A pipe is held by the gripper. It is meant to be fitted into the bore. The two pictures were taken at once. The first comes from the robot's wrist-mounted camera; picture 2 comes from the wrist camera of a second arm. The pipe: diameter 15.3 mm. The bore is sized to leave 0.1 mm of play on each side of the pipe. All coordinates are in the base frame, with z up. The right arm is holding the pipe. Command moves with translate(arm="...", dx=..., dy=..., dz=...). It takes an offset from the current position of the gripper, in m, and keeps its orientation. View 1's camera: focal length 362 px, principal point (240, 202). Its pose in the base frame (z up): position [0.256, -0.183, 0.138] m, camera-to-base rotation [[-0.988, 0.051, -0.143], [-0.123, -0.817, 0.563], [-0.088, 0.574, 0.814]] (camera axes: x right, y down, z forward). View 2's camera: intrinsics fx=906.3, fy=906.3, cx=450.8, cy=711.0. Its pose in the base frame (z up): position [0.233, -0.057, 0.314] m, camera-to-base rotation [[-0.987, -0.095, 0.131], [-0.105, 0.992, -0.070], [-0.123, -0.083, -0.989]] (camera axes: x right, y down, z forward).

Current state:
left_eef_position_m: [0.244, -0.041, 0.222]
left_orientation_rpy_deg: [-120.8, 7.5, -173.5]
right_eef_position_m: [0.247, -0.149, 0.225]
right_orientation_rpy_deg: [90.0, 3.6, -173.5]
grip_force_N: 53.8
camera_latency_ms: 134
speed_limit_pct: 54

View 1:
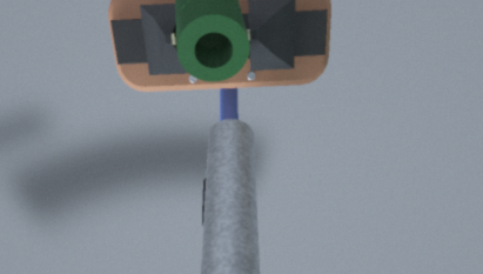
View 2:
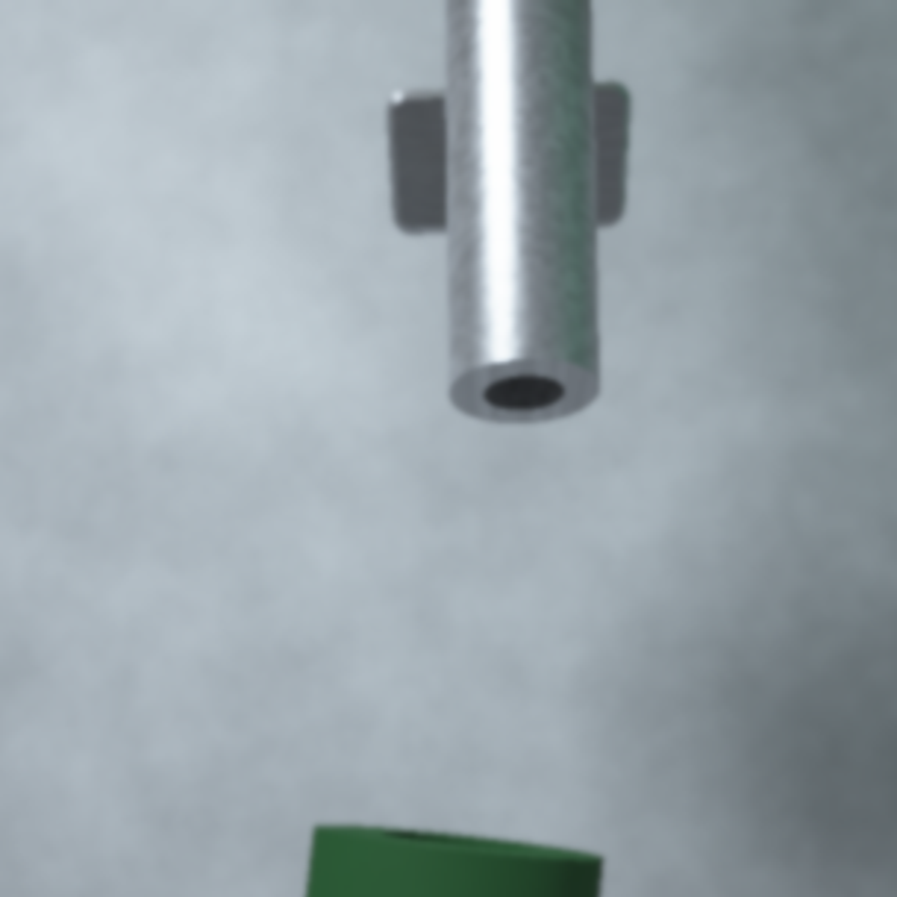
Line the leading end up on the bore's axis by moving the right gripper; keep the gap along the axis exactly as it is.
translate(arm="right", dx=0.002, dy=0.000, dz=-0.003)
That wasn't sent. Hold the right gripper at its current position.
translate(arm="right", dx=0.000, dy=0.000, dz=0.000)
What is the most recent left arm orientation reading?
[-120.8, 7.5, -173.5]
